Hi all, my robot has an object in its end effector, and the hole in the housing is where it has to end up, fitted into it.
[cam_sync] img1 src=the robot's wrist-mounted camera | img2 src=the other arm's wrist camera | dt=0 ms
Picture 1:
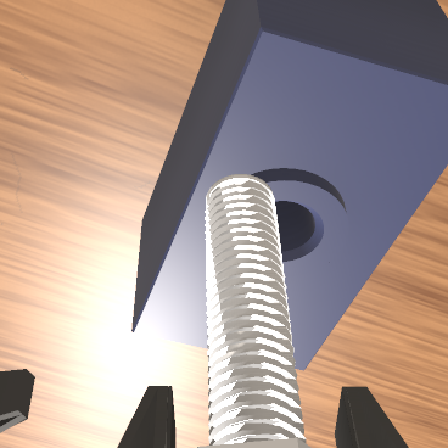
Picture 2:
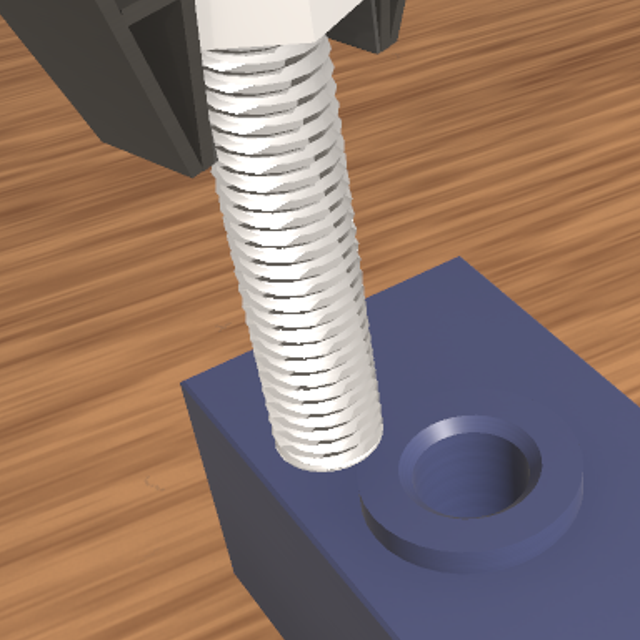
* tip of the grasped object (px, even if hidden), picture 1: [239, 198]
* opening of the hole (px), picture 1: [281, 232]
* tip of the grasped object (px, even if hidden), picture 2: [329, 435]
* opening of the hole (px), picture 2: [470, 465]
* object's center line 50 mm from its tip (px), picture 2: [274, 134]
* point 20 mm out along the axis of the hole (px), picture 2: [462, 364]
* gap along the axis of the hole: 6.5 mm
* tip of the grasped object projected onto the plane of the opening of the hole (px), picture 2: [335, 466]
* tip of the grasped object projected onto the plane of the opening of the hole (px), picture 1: [238, 181]
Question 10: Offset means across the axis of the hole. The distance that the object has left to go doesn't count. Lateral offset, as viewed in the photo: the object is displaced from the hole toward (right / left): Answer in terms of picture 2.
Left
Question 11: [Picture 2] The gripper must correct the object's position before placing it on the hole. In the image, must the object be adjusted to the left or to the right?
To the right
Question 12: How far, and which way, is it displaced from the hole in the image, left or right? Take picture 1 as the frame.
9.0 mm left
